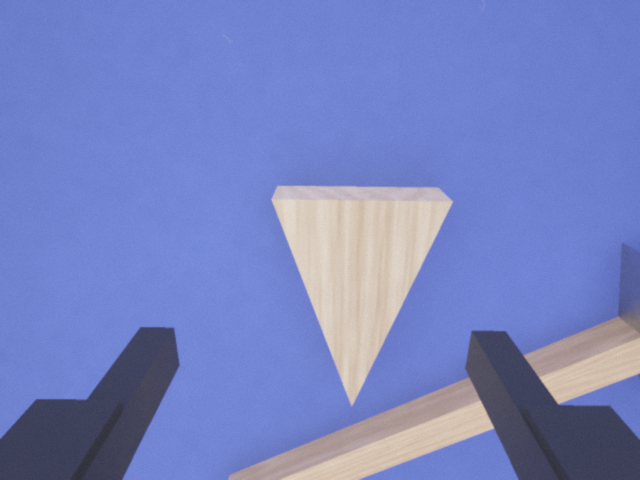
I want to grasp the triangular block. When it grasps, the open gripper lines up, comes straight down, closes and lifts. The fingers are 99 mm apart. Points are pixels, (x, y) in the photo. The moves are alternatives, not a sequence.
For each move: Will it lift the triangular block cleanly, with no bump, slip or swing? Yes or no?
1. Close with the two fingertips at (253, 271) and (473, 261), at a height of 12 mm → Yes
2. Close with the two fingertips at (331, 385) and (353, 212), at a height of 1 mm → No
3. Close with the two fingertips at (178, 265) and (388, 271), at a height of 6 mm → No
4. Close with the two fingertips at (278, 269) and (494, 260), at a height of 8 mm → Yes
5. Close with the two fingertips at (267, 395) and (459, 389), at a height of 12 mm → No
